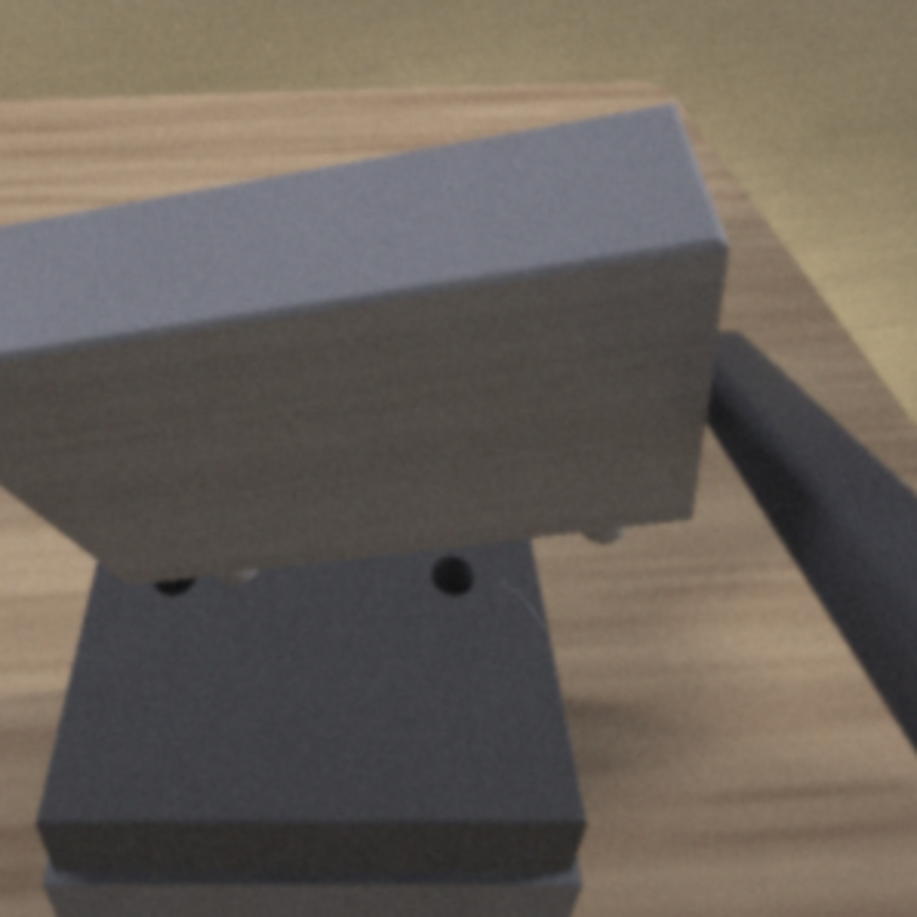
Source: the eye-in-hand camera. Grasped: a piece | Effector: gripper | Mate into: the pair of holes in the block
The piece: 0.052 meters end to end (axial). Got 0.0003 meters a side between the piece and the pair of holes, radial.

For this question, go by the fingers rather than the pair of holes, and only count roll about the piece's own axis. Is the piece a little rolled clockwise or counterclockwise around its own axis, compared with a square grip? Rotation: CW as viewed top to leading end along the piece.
Counterclockwise
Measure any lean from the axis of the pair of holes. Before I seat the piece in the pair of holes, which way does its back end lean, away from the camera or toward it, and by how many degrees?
Toward the camera, by 16 degrees.
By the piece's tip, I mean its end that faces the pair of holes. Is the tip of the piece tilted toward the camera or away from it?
away
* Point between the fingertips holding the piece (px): (335, 353)
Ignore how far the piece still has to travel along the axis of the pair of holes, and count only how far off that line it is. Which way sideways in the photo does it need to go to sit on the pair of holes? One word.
left
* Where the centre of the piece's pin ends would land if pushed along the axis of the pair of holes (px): (402, 694)
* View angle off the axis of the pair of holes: 33°
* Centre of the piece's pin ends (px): (414, 540)
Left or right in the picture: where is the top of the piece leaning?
Left
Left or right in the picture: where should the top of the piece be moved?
Right
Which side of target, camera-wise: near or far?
Near.
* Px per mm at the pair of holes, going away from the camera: 6.9
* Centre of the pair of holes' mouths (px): (313, 575)
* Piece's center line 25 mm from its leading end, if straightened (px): (428, 363)
